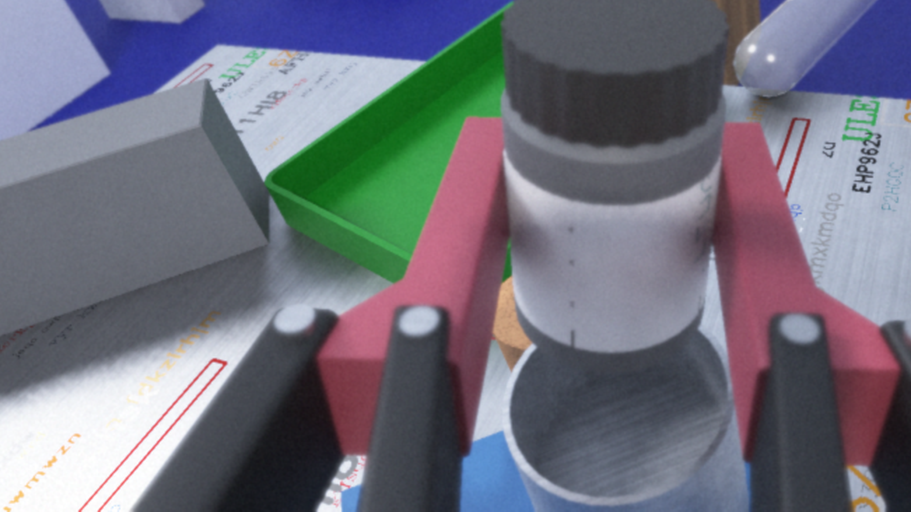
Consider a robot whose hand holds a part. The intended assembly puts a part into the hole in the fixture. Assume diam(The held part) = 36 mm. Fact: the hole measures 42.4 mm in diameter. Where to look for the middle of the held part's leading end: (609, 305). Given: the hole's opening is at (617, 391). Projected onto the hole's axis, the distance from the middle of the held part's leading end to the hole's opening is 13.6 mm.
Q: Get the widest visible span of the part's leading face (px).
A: 166 px

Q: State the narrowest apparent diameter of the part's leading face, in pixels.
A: 121 px

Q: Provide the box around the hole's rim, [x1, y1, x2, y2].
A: [509, 306, 727, 497]

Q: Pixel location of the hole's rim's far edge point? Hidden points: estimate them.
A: (597, 310)

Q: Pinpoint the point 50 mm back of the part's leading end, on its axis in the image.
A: (614, 79)

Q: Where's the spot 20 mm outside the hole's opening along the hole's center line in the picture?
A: (599, 324)

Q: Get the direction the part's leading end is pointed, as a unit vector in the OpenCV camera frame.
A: [-0.02, 0.83, 0.55]

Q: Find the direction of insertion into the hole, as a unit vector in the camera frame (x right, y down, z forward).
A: [0.16, 0.79, 0.59]

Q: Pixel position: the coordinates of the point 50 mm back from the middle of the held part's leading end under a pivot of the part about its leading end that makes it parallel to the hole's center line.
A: (557, 91)

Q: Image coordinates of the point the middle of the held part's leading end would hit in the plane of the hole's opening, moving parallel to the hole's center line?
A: (620, 349)

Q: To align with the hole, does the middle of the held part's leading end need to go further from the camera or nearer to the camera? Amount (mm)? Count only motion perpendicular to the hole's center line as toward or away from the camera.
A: Nearer, 9.5 mm

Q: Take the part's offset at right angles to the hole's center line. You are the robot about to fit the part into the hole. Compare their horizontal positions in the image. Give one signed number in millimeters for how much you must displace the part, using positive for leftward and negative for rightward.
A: +2.6 mm

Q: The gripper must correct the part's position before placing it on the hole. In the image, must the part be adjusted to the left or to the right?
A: To the left

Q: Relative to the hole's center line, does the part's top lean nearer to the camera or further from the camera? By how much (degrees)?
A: Further, 1°

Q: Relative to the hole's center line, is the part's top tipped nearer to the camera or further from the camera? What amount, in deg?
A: Further, 1°

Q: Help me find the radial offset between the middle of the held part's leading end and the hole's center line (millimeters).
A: 9.9 mm
